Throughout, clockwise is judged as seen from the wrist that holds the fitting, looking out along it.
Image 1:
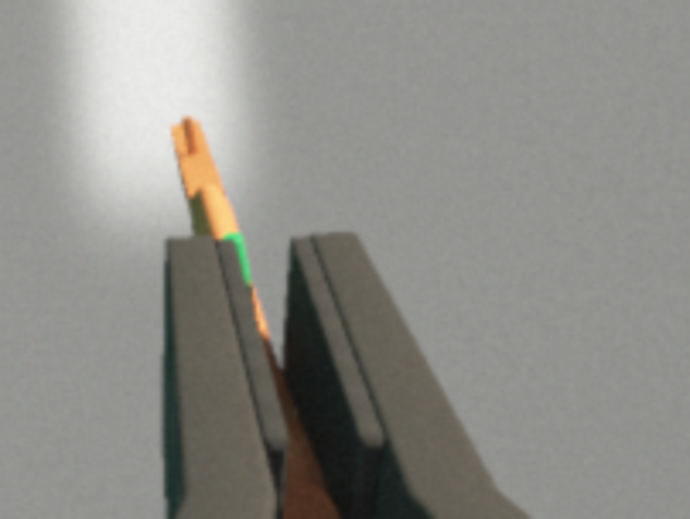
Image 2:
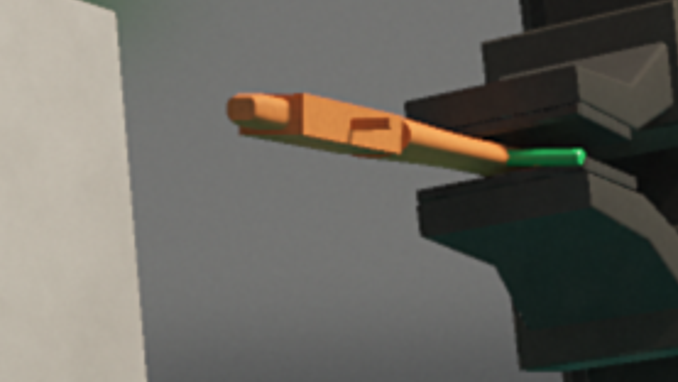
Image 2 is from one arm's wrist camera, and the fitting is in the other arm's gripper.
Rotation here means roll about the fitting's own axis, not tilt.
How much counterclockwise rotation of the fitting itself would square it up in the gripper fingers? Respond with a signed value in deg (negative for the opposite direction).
-11
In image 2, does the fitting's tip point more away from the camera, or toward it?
Toward
